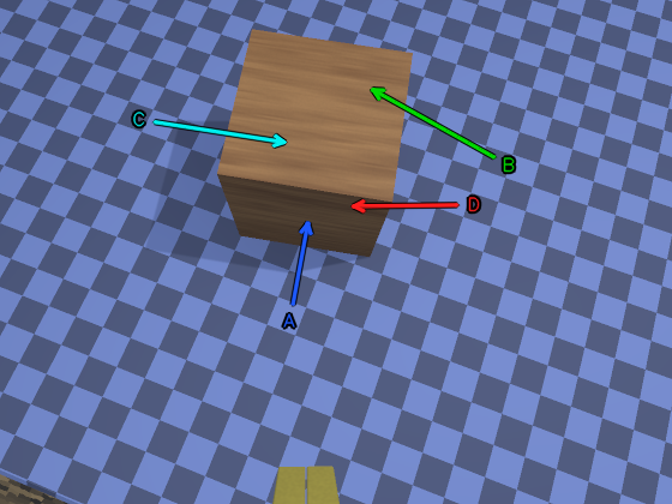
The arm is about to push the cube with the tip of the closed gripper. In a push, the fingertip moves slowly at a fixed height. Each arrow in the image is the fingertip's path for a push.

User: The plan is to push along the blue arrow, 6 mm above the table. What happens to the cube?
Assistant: It slides along with almost no turn.
